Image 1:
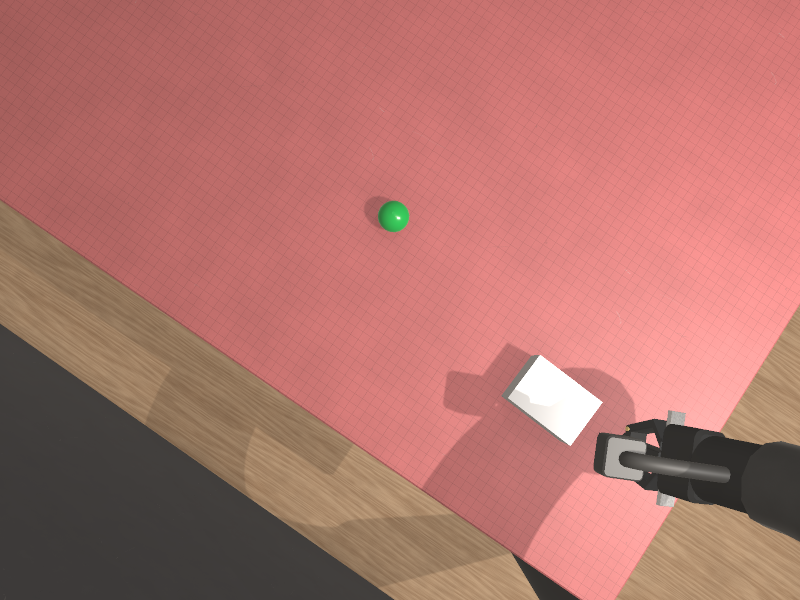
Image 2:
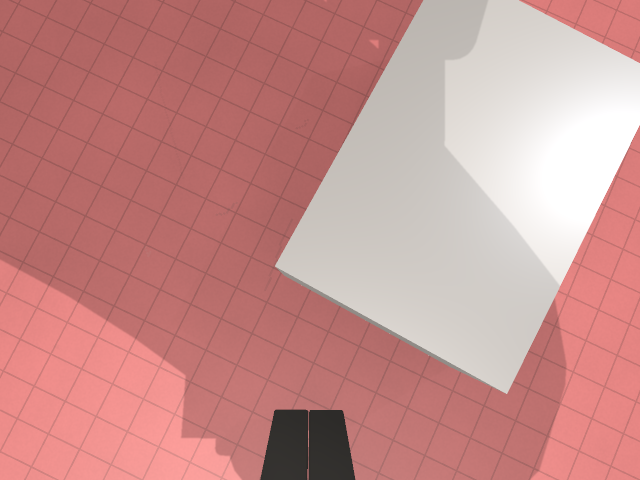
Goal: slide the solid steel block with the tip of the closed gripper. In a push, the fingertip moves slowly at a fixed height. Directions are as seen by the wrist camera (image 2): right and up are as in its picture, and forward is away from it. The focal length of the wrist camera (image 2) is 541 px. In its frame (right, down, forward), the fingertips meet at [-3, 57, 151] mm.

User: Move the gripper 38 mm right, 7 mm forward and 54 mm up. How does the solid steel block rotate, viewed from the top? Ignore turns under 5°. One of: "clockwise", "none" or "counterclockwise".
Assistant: counterclockwise

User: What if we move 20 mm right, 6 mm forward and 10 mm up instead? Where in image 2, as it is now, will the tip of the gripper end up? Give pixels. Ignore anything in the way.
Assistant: [378, 401]
